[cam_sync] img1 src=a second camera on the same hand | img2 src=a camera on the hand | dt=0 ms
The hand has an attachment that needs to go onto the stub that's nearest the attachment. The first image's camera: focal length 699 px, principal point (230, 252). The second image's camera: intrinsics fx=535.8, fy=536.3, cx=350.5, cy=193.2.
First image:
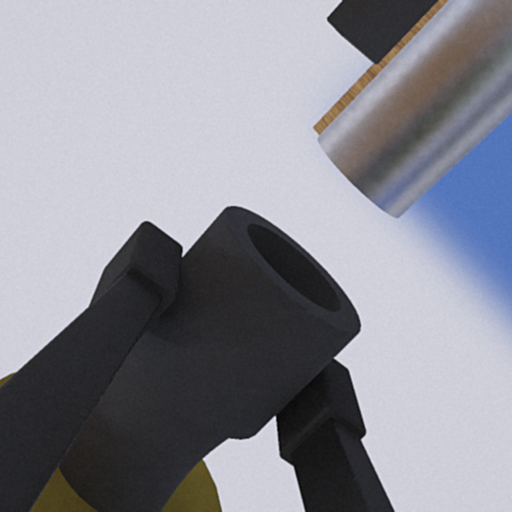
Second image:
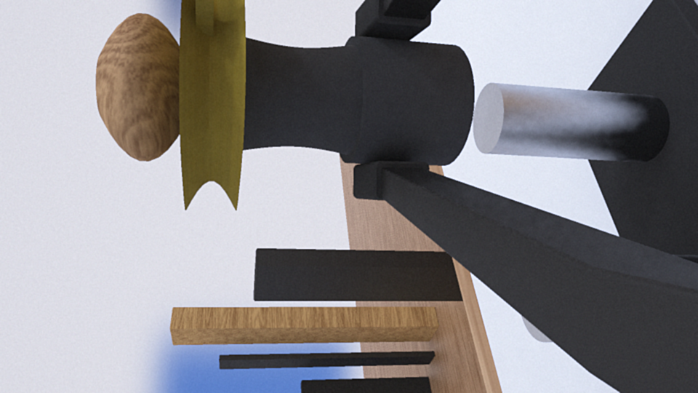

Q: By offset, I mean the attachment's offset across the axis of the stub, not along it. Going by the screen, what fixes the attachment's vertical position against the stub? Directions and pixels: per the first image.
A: Bring it higher

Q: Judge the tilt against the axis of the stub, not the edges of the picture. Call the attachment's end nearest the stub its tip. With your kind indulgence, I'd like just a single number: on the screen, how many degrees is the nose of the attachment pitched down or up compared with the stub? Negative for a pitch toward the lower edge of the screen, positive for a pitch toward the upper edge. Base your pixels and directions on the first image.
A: +3°

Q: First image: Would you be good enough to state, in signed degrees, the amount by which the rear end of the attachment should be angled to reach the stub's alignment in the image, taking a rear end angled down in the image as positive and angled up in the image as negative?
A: -3°

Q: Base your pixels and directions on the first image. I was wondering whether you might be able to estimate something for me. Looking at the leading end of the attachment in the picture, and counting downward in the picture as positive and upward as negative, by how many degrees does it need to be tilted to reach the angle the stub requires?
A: +3°

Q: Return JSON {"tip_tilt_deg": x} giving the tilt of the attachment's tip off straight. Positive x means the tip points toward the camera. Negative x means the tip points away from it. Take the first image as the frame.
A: {"tip_tilt_deg": -3}

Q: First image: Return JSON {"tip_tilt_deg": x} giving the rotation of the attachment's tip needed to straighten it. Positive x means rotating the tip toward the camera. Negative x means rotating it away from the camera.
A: {"tip_tilt_deg": 3}

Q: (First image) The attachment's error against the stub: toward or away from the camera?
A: Toward

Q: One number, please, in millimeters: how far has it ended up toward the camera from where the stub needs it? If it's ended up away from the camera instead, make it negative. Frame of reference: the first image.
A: +10.1 mm
